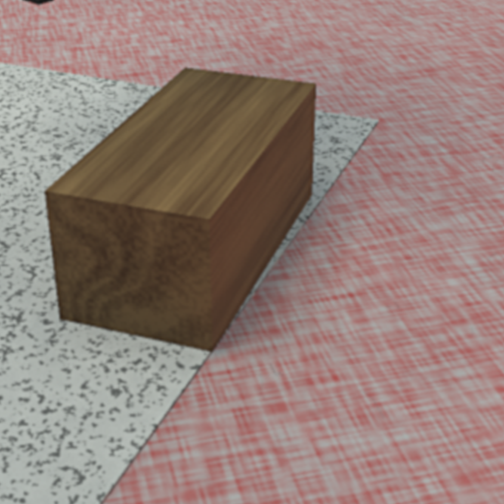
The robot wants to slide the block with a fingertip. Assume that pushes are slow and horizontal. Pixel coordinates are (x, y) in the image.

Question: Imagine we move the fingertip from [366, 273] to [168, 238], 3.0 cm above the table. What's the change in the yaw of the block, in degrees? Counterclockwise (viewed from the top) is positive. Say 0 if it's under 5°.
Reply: -18
